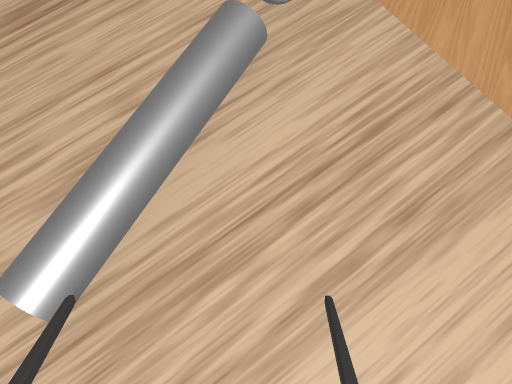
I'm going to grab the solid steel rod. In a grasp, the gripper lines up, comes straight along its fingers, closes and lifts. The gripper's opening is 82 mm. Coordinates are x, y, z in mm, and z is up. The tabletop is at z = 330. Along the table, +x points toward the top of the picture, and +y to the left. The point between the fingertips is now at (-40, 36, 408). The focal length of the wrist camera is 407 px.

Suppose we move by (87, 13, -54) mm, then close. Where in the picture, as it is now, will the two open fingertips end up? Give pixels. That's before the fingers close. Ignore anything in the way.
(118, 142) and (273, 142)

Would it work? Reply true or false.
false

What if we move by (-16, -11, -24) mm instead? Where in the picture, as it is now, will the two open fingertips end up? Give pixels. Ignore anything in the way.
(126, 351) and (348, 352)

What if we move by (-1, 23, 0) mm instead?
(4, 300) and (254, 301)
